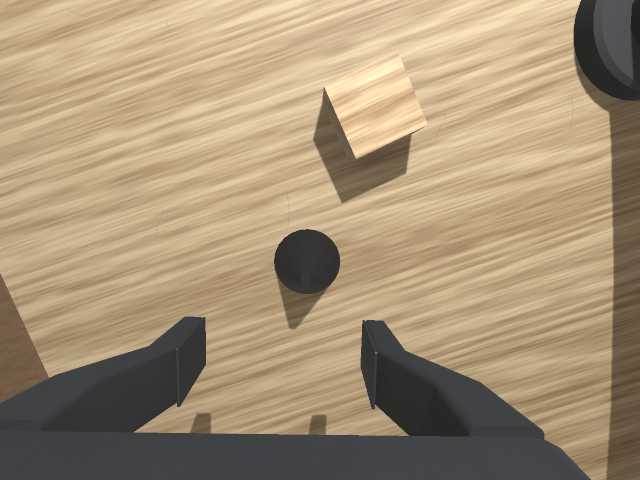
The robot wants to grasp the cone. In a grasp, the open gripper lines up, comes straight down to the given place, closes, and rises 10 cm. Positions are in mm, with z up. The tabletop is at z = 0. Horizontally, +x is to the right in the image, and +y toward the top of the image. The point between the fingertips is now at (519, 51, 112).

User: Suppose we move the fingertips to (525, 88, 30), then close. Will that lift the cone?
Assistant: No

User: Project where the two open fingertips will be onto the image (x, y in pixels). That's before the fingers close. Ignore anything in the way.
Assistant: (252, 225) and (354, 228)

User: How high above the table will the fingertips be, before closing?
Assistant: 30 mm

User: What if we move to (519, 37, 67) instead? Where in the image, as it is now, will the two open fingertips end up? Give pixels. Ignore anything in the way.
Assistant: (232, 330) and (349, 332)

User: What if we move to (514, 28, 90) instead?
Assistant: (211, 366) and (343, 368)

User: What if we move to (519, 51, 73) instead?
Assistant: (229, 308) and (350, 310)

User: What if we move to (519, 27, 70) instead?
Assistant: (231, 351) and (349, 353)

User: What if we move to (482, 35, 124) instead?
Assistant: (96, 394) and (265, 397)

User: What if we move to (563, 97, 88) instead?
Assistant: (318, 217) and (455, 221)

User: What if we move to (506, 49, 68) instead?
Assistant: (205, 307) and (324, 310)

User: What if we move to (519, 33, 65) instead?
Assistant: (233, 336) and (349, 339)
